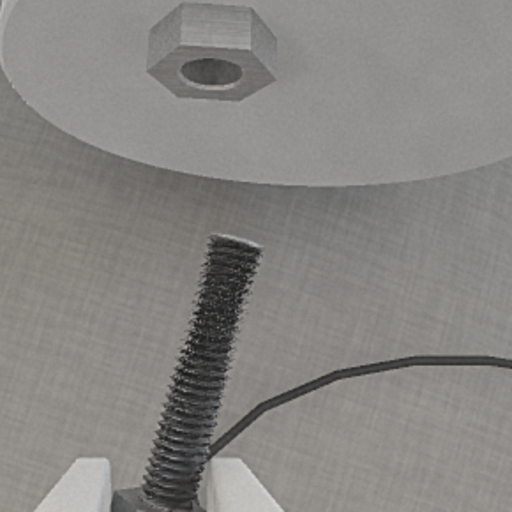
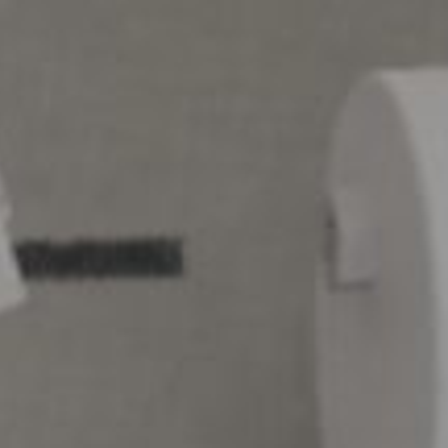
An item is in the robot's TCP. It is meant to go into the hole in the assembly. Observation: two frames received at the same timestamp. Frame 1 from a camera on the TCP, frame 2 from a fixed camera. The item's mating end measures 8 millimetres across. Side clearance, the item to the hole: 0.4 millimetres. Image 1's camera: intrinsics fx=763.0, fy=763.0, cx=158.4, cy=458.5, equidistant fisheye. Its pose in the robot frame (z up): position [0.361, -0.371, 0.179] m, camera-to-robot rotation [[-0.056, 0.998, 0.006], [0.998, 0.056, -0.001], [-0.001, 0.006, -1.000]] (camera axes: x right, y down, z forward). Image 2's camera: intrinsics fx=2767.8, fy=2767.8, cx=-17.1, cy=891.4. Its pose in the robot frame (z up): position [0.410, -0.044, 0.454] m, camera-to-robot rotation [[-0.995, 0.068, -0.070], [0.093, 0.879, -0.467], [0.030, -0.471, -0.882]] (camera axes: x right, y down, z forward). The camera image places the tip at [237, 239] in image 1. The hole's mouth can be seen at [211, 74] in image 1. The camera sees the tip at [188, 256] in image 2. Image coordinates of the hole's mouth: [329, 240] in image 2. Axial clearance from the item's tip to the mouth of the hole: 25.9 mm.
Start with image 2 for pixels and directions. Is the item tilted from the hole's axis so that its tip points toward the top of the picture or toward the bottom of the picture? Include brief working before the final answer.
Tip at [188, 256]
20 mm back along its center line: [75, 259]
If it were straight, that would be at [74, 262]
The difference has a component of 3.2 px toward the top of the picture
At about 5.87 px/mm, that's 3.2 / 5.87 = 0.5 mm
Its back end leans asin(0.5 / 20) = 1° that way, so its tip points toward the bottom of the picture
Final answer: Down
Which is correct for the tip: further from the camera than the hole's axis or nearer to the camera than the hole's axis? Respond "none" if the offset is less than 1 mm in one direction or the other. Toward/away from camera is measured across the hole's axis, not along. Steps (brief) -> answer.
Image 2: tip at [188, 256], hole at [329, 240]
Image 1: tip at [237, 239], hole at [211, 74]
Let g be the gap along the axis, d the offset away from image 2's camera, and s the offset downward in image 2
s ≈ 1.4 mm
In image 2 it looks 24.4 mm out along the axis: 0.98 g + 0.2 d = 24.4
In image 1 it looks 4.3 mm across the axis (right is positive): -0.68 d + 0.73 s = 4.3
Solving: g = 25.9 mm, d = -4.8 mm
Final answer: Nearer
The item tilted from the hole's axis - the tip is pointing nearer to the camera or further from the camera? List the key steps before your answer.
If it were straight, the item would be seen about 81° from end-on
It's seen about 97° from end-on
Its back end leans 97 - 81 = 16° further from the camera, so its tip points nearer to the camera
Final answer: Nearer
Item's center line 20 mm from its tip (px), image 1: [198, 385]
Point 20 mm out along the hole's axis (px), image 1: [206, 202]
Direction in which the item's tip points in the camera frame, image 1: [0.26, -0.95, -0.20]
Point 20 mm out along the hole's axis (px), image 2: [217, 246]
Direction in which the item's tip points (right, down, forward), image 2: [0.98, 0.02, -0.20]
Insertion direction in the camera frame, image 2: [1.00, -0.07, 0.07]
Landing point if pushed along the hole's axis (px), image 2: [335, 248]
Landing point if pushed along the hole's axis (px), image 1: [243, 68]
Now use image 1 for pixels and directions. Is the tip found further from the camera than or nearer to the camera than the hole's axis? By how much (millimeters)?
2.5 mm nearer
